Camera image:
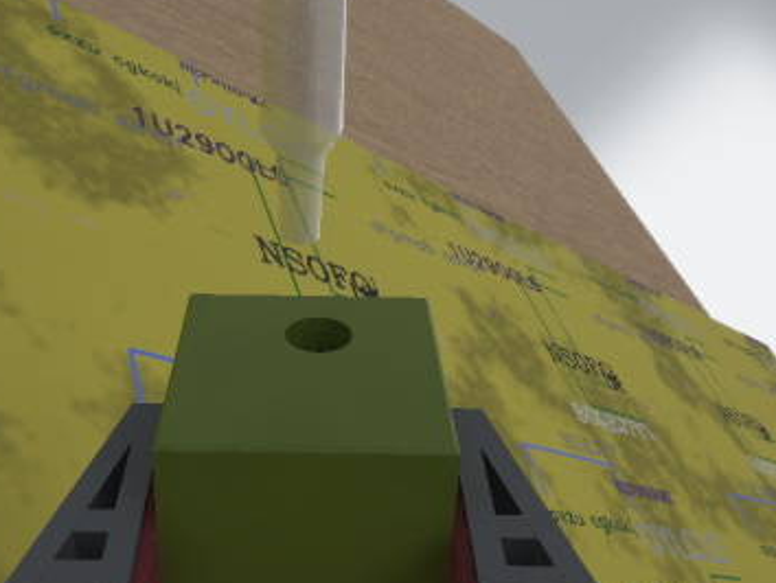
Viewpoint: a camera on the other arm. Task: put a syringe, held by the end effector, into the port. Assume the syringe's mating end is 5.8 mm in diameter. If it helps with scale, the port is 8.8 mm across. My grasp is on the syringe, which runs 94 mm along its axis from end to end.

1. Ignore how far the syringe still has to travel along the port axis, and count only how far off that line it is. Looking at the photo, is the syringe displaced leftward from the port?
Yes
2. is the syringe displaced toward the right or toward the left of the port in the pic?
toward the left
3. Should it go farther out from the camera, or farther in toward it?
Farther out from the camera, 2.4 mm.
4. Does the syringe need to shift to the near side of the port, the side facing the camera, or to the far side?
far
